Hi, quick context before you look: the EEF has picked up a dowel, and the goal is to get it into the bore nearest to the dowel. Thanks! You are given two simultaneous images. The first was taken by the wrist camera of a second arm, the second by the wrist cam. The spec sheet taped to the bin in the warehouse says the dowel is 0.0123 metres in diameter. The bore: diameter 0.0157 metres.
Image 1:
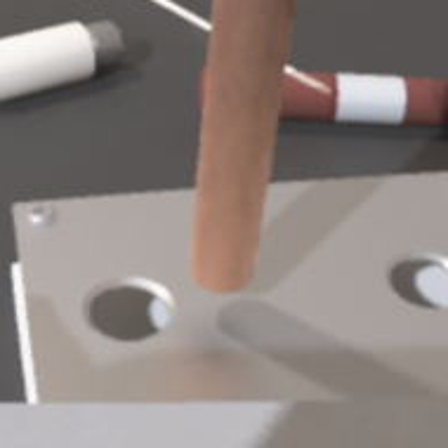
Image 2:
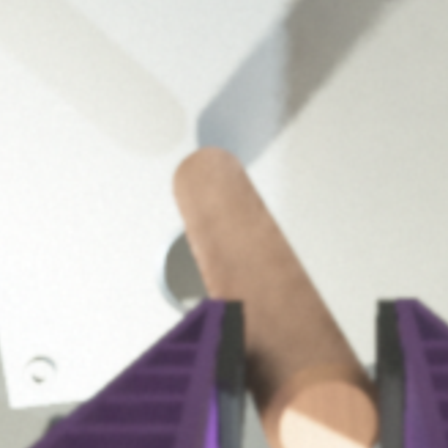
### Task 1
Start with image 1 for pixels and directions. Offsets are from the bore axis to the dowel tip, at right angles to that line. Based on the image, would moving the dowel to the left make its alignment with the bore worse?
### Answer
No

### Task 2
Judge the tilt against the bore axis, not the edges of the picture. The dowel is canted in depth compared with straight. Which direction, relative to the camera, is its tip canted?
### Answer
Away from the camera

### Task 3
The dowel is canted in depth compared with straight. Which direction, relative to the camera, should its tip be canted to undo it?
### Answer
Toward the camera

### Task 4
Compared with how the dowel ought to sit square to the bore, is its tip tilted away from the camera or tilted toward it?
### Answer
Away from the camera

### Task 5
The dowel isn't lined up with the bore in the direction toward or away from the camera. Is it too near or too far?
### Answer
Too far
